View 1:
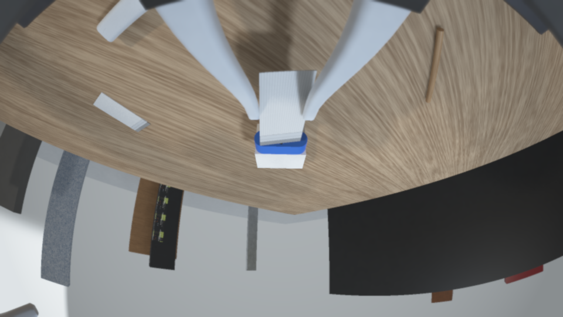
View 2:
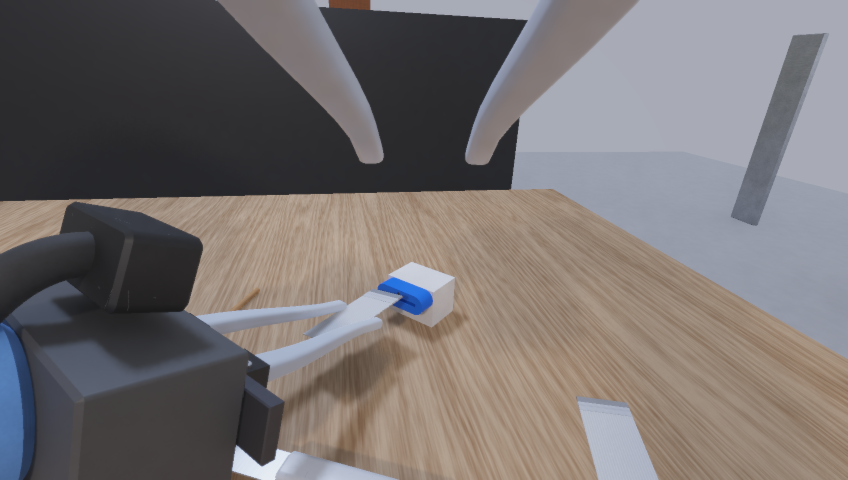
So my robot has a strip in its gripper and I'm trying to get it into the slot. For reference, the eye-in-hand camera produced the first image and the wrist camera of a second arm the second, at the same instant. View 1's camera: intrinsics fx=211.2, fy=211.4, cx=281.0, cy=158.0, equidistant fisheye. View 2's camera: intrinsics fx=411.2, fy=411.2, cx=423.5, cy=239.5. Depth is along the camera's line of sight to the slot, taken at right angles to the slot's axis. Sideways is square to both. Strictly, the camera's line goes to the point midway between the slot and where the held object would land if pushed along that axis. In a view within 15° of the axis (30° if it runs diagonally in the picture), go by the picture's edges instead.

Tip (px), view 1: (280, 142)
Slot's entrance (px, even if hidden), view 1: (281, 138)
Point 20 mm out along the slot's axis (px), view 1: (282, 122)
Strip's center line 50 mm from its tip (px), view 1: (287, 83)
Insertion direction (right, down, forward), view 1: [-0.02, 0.43, 0.90]
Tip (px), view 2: (387, 292)
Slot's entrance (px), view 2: (398, 298)
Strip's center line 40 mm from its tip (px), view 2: (341, 323)
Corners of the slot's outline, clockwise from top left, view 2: (382, 290), (415, 304), (414, 307), (382, 293)
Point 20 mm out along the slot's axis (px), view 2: (379, 311)
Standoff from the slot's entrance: 12.4 mm
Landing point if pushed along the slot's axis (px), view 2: (399, 285)
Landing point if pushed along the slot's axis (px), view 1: (280, 151)
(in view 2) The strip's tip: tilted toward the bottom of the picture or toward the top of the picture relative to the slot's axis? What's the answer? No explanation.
Up
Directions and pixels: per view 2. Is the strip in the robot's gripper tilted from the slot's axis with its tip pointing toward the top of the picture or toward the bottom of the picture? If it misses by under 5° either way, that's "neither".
neither
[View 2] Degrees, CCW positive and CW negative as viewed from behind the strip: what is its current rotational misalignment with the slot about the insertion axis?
11.1°
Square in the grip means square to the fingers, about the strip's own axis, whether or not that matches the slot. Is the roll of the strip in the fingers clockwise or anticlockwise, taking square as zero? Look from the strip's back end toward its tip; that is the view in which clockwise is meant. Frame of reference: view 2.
Anticlockwise
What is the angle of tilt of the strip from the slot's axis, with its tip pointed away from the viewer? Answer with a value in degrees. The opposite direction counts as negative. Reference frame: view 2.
-5.9
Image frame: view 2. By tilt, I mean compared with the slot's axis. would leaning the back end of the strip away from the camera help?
no
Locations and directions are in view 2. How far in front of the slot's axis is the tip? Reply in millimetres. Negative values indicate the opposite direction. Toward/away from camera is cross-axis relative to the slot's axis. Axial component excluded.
7.9
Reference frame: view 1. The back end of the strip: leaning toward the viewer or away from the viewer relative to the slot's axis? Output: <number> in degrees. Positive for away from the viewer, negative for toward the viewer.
5.7
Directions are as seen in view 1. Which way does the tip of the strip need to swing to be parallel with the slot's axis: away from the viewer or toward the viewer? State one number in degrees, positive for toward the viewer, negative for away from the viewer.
-5.7
